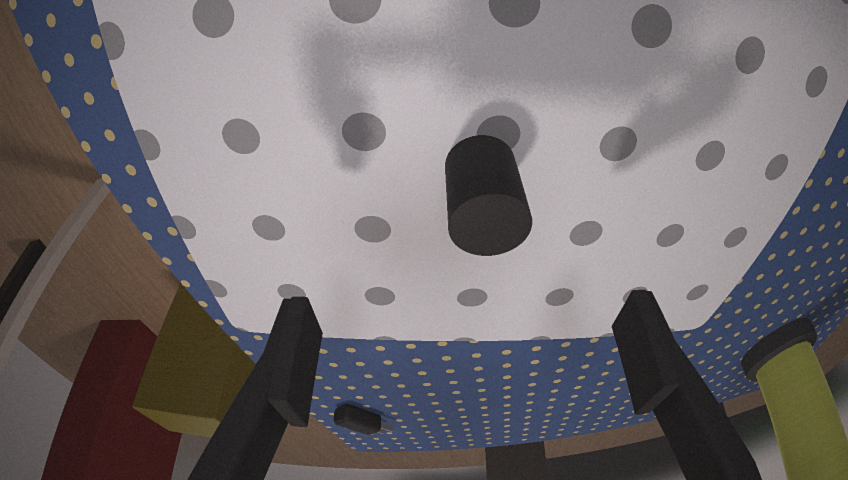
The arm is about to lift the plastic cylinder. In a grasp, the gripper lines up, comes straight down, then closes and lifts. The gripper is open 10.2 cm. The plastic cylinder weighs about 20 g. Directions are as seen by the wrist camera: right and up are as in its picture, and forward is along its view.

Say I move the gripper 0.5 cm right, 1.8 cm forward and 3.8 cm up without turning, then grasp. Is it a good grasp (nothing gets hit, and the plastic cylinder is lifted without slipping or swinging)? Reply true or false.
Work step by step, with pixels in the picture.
Open fingertips: (341, 204) and (611, 202)
Their height above the table: 2.1 cm
Way in: clear.
The fingers overlap it by 1.5 cm from their tips.
Width at the pads: 2.7 cm
Once gripped, the pads press on it head-on.
Weight: about 20 g
Center of mass: (485, 193), 0.1 cm horizontally from the middle of where it's gripped
The pads can hold that.
Answer: true

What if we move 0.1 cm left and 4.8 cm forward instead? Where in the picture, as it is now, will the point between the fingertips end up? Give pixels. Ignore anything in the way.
(457, 295)

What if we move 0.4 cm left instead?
(460, 316)

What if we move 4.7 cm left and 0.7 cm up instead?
(327, 293)

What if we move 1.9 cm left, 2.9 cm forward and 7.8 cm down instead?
(417, 475)

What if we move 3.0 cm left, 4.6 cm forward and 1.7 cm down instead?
(392, 334)

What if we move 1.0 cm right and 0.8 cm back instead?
(510, 320)

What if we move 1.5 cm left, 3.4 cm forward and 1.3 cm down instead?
(425, 332)

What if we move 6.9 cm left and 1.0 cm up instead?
(263, 282)
